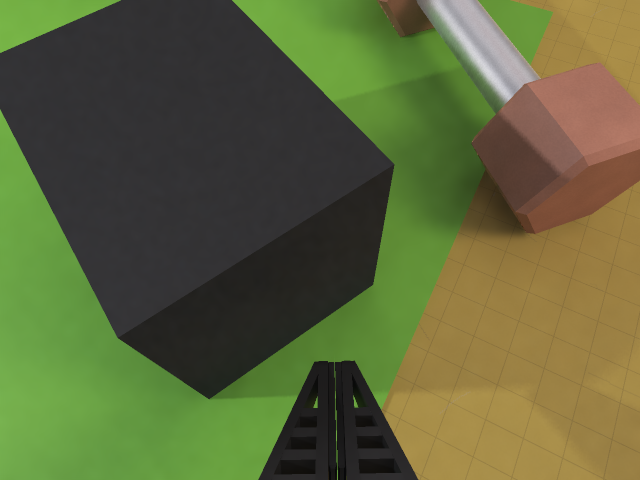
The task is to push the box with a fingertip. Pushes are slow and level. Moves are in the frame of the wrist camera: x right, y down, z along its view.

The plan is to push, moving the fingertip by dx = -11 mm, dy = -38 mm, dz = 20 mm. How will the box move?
It slides, and turns counterclockwise by about 5° (seen from above).
